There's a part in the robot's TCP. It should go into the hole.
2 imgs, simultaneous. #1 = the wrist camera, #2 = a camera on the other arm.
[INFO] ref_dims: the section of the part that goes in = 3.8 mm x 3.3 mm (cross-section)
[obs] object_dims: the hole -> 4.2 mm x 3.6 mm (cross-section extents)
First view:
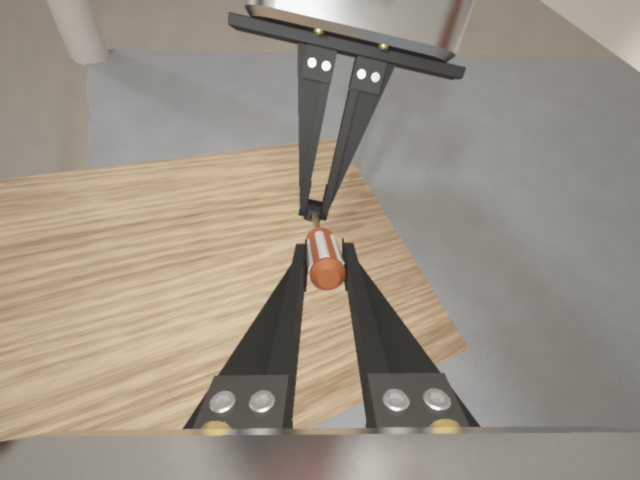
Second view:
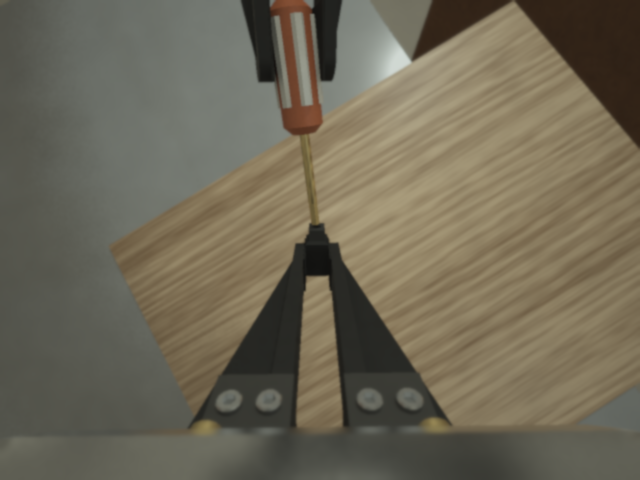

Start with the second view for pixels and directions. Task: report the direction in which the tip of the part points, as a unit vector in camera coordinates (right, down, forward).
[0.12, 0.90, 0.42]
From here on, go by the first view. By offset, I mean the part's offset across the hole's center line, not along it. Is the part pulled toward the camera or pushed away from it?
pulled
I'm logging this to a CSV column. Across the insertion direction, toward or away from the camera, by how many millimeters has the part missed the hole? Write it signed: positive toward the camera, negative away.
1.6
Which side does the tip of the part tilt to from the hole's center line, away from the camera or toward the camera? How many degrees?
2 degrees toward
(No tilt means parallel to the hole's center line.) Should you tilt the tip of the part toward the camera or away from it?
away
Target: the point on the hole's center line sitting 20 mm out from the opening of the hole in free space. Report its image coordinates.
[312, 226]
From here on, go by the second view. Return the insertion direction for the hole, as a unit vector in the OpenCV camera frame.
[0.02, 0.90, 0.44]
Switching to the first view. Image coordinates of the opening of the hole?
[313, 216]
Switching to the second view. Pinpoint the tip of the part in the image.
[315, 224]
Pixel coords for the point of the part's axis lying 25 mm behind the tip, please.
[308, 167]
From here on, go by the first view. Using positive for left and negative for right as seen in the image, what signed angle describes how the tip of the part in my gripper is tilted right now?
6°
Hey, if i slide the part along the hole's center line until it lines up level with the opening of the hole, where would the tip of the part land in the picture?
[314, 214]
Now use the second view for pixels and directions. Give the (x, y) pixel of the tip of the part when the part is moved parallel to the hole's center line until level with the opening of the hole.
[315, 227]
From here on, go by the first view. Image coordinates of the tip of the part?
[314, 215]
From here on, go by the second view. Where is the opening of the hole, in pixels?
[316, 226]
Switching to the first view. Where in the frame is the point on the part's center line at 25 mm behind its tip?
[317, 229]
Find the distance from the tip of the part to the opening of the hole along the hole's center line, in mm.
1.7
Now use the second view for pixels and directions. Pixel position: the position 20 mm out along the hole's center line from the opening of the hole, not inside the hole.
[316, 182]
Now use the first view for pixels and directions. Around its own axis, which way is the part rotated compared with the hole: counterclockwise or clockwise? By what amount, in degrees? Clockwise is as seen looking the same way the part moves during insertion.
Can't tell exactly from this view: probably between 6 degrees clockwise and 36 degrees counterclockwise. A closer look or another angle would help.
